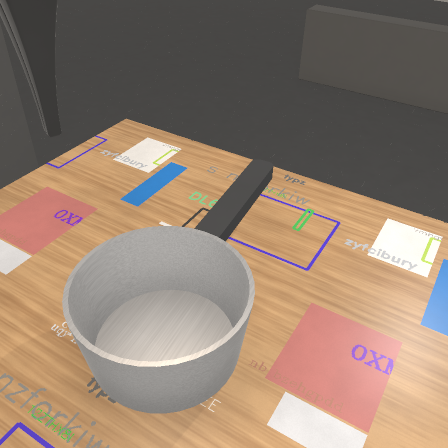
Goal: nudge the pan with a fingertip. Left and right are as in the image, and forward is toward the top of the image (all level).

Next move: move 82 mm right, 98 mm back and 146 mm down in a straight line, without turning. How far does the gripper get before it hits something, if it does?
About 187 mm
